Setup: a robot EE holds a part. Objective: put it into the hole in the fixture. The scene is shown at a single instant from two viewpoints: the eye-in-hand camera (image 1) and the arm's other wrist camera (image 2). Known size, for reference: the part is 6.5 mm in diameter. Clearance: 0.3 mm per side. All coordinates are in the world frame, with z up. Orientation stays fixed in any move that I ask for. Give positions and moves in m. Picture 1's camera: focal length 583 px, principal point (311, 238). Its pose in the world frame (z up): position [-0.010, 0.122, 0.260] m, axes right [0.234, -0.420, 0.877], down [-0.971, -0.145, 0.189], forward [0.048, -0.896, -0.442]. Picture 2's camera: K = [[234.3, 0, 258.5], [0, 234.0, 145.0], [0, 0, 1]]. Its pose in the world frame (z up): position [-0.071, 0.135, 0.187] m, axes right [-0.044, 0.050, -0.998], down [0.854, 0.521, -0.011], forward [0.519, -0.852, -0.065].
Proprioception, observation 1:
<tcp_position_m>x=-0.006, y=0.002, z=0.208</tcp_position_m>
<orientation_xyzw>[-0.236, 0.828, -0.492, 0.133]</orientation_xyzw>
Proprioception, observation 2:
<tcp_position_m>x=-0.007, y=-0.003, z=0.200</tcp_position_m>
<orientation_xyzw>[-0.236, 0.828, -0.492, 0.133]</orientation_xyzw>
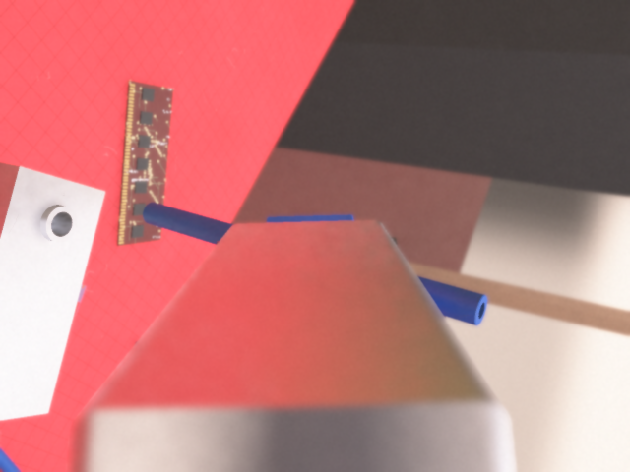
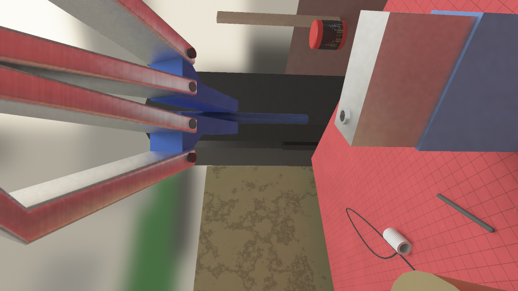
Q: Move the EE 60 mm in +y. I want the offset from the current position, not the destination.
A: x=0.000, y=0.060, z=0.000
